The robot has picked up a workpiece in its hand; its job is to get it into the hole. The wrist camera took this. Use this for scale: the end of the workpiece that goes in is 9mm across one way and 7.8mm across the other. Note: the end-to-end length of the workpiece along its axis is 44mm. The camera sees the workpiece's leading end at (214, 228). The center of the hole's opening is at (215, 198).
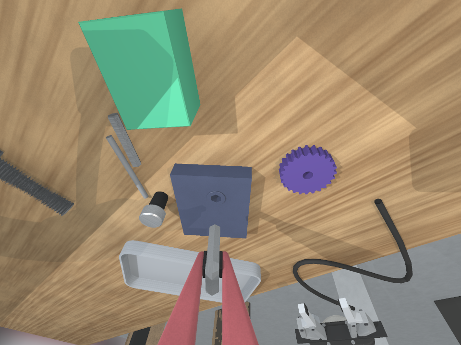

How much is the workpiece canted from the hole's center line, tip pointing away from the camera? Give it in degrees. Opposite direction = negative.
16

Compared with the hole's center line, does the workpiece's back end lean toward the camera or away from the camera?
toward

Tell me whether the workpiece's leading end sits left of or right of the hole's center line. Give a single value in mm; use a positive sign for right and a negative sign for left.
2.9

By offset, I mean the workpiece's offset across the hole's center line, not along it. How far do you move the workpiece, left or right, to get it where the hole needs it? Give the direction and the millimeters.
2.9 mm left

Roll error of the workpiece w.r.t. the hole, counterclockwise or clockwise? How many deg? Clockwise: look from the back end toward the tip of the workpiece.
Unclear from this view: probably between 30 degrees clockwise and 3 degrees counterclockwise. A closer look or another angle would help.

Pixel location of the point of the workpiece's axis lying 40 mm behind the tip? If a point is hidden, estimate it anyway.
(212, 273)

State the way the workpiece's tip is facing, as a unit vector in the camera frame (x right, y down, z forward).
[-0.03, -0.41, 0.91]

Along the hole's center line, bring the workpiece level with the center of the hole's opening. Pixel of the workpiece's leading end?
(219, 198)

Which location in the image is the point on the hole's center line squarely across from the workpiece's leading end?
(210, 228)
